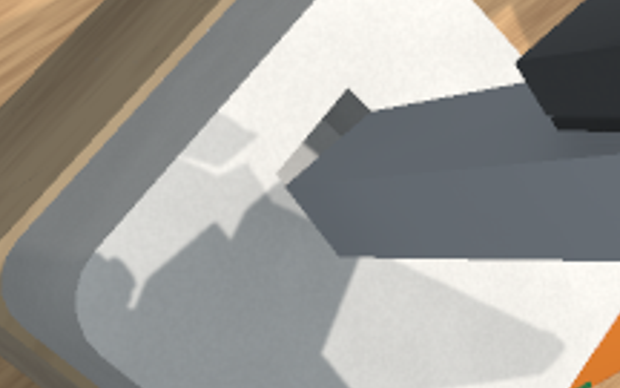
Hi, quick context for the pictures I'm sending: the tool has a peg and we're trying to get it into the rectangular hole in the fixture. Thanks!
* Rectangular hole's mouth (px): (342, 160)
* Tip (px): (355, 183)
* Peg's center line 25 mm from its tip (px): (440, 175)
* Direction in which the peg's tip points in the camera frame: [-0.56, 0.04, 0.83]
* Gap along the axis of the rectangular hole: 10.9 mm
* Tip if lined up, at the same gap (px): (375, 159)
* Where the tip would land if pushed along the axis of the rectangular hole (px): (322, 183)
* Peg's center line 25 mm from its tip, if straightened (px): (444, 184)
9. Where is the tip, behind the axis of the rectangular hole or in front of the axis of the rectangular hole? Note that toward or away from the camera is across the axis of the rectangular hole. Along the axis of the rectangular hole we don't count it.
In front
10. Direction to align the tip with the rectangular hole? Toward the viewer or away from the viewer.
Away
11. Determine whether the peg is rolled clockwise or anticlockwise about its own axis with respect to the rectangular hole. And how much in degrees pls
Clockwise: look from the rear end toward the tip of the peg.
10 degrees clockwise
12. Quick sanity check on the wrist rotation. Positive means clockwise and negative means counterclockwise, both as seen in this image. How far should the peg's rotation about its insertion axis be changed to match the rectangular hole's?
-10°
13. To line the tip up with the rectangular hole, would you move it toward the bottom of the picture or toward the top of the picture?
Up
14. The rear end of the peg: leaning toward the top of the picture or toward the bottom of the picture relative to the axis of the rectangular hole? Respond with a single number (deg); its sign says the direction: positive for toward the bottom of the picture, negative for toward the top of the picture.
-2
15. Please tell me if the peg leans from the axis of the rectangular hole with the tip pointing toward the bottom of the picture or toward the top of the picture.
Down
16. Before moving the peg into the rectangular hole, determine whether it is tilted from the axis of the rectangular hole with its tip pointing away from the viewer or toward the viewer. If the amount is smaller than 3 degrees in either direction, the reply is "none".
none
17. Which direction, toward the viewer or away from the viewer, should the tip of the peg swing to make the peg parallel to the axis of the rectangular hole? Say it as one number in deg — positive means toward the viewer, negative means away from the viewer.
+1
